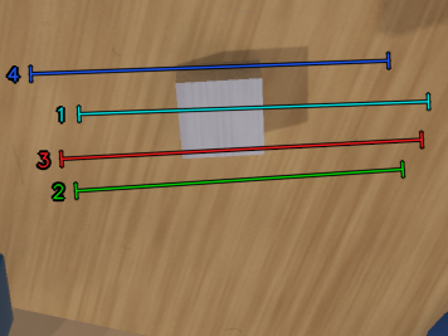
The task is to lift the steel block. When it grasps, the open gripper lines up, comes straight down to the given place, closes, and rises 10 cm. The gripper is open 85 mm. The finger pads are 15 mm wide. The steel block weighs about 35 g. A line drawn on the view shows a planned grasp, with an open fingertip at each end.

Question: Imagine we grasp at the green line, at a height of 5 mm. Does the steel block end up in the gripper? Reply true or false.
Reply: false
